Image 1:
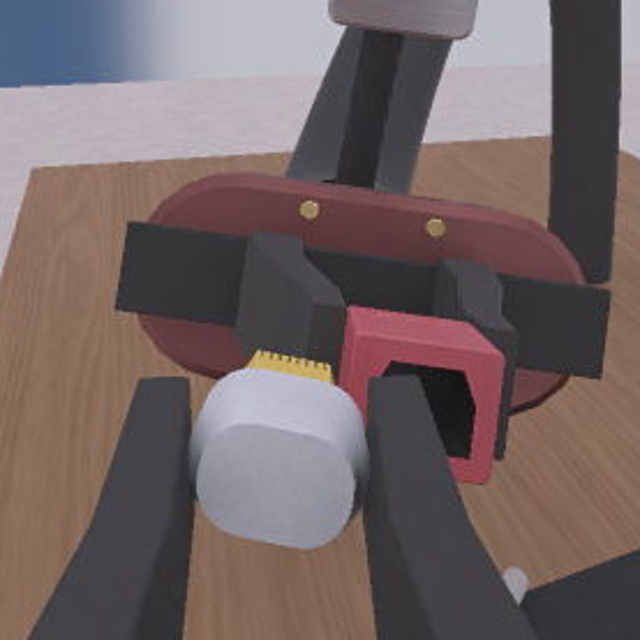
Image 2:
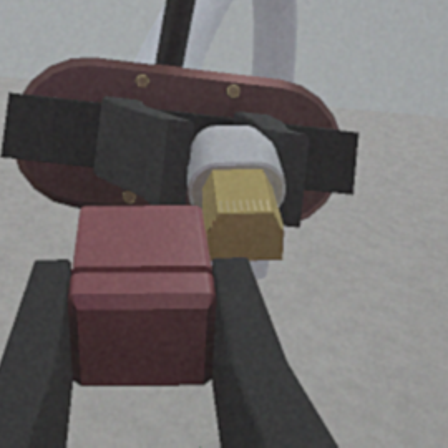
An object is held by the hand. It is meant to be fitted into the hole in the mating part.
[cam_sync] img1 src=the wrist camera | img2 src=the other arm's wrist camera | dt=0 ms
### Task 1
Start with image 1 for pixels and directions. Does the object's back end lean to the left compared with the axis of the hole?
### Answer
yes

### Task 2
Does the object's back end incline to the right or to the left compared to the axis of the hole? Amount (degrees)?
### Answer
left, 2°
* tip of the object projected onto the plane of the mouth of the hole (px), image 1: (286, 392)
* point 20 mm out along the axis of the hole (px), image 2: (140, 186)

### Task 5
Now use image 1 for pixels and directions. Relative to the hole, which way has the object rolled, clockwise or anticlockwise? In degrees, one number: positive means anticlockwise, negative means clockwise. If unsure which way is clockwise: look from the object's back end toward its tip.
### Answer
-3

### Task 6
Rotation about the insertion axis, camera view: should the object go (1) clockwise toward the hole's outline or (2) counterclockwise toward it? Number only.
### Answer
2
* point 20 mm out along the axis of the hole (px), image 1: (446, 454)
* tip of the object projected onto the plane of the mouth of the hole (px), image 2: (247, 248)
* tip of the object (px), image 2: (245, 237)
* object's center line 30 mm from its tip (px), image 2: (230, 156)
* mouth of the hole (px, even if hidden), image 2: (140, 247)
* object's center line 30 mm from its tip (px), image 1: (276, 472)
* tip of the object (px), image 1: (286, 398)
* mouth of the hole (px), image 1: (422, 408)

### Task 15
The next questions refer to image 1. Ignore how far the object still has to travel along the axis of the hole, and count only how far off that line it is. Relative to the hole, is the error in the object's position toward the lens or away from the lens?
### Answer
Toward the lens

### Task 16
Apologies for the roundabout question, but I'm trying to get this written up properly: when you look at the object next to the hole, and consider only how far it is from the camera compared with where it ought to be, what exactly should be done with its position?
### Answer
Move it farther from the camera

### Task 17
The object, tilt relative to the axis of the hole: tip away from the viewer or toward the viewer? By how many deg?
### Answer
away, 1°

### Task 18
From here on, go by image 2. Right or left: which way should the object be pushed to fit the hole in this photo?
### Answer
It should be pushed to the left.

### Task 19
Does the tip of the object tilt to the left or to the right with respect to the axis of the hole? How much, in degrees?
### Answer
left, 2°

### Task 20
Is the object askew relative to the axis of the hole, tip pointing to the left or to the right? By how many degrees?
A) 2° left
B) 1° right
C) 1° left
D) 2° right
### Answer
A
